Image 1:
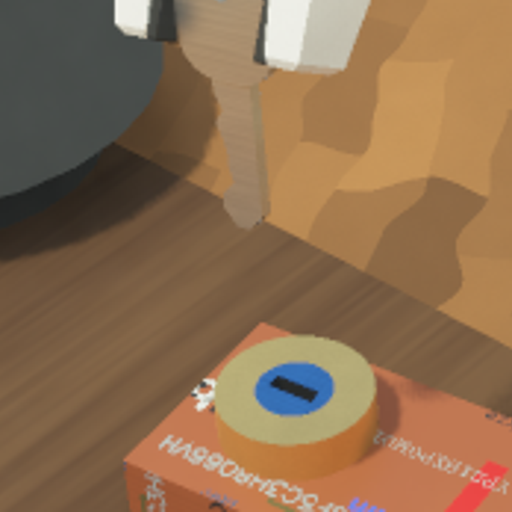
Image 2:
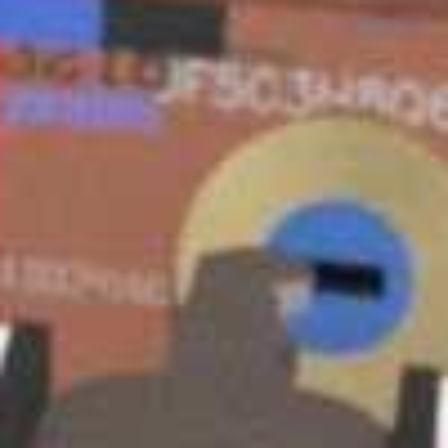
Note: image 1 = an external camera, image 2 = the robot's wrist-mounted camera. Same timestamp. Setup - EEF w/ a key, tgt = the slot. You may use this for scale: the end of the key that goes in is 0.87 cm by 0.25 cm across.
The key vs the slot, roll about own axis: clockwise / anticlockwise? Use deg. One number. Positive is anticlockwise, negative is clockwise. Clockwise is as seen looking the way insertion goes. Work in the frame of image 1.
-2
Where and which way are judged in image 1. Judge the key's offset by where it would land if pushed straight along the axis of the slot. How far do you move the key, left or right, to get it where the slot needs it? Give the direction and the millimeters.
5.1 mm right
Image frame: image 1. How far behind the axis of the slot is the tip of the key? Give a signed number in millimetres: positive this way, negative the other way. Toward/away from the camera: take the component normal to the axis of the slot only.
-6.8
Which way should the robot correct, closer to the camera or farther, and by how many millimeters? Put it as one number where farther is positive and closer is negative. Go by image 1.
+6.8 mm
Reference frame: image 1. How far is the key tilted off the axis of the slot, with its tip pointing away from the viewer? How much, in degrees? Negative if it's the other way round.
-11
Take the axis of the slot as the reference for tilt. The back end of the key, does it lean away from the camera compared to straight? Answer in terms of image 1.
Yes
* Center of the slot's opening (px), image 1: [294, 389]
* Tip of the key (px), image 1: [248, 225]
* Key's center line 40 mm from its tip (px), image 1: [227, 9]
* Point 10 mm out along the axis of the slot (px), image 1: [289, 345]
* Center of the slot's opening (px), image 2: [335, 277]
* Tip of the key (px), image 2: [259, 263]
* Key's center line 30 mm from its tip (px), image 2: [224, 418]
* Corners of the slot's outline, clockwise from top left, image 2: [286, 255], [386, 266], [383, 300], [283, 289]
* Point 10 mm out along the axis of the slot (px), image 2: [319, 297]
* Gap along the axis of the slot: 42.7 mm
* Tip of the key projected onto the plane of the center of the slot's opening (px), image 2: [339, 187]
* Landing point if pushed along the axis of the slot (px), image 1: [269, 416]
